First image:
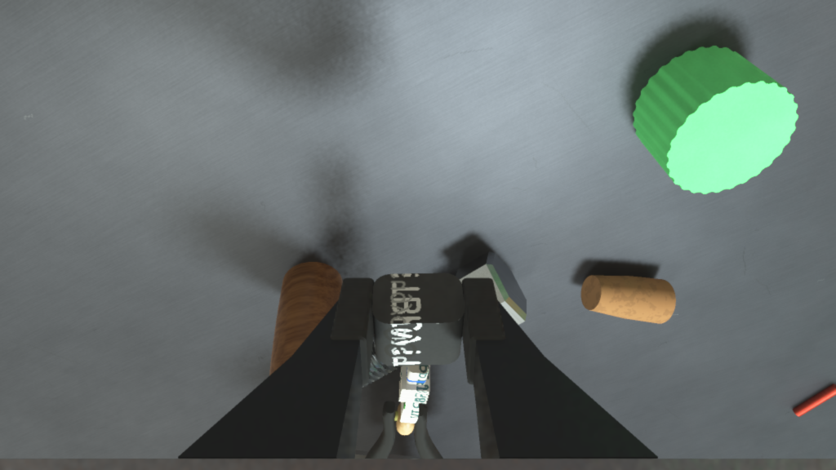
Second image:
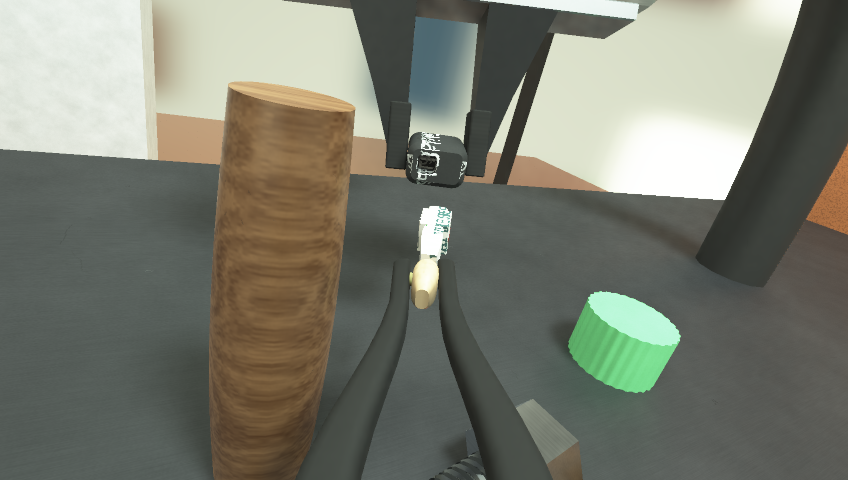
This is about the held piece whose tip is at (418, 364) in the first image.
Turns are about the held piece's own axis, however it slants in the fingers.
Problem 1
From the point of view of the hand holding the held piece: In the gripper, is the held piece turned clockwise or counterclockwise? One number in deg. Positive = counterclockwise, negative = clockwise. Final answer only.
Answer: -5

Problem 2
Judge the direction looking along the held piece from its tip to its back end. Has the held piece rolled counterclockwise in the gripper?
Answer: yes
